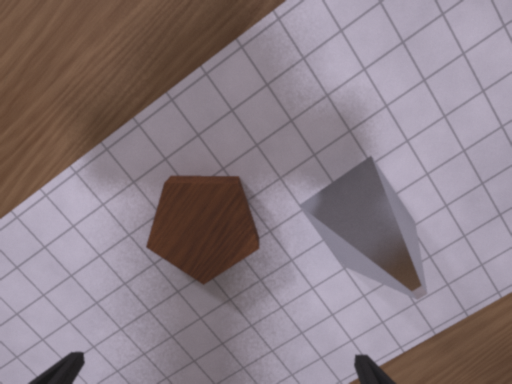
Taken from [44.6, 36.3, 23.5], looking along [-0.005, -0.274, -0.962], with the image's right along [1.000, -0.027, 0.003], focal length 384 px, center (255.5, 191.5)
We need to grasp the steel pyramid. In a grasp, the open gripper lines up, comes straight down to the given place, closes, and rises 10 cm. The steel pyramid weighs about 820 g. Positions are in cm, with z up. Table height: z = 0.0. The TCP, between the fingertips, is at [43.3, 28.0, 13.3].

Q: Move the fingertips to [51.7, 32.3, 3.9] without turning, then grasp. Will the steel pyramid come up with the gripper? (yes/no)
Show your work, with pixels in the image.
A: Open fingertips: [312, 157] and [476, 159]
Their height above the table: 3.9 cm
Way in: clear.
Between the pads: nothing. They close 1.9 cm to the side of it.
Answer: no
